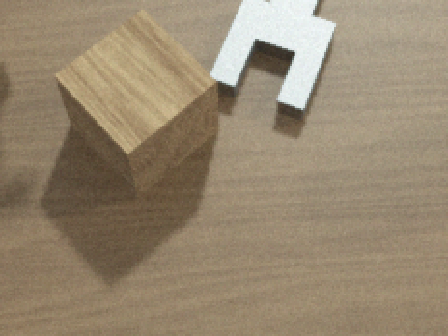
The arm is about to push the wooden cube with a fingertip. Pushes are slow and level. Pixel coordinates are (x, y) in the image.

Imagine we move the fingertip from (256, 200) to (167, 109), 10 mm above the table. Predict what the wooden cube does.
It slides, and turns counterclockwise by about 30° (seen from above).
